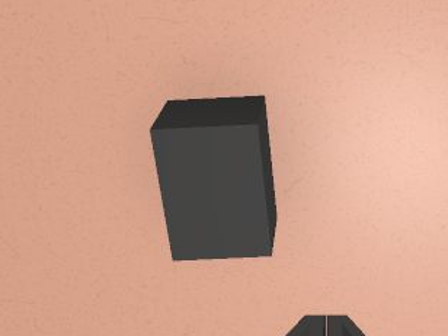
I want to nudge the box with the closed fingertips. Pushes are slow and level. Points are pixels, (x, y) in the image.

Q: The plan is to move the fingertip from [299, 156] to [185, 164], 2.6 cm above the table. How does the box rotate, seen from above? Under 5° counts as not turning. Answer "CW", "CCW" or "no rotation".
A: CCW
